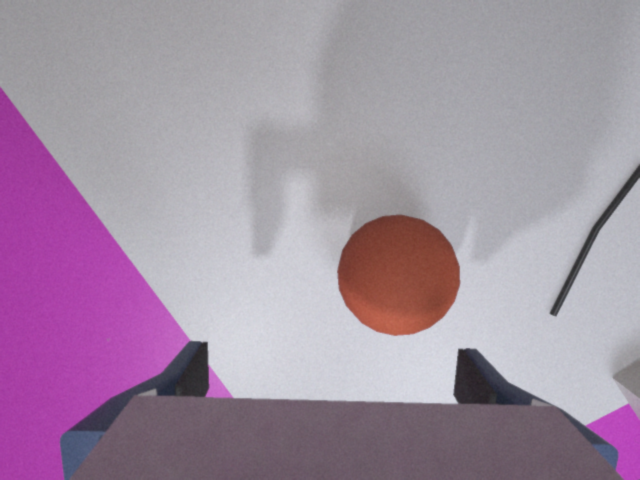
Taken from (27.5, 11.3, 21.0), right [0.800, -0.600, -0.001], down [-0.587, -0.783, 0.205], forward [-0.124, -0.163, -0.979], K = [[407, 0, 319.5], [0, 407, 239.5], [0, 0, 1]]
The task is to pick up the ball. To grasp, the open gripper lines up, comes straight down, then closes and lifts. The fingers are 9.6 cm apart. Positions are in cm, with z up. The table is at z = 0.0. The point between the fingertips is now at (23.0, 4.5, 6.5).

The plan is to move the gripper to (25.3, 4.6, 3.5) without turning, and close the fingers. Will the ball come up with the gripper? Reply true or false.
true
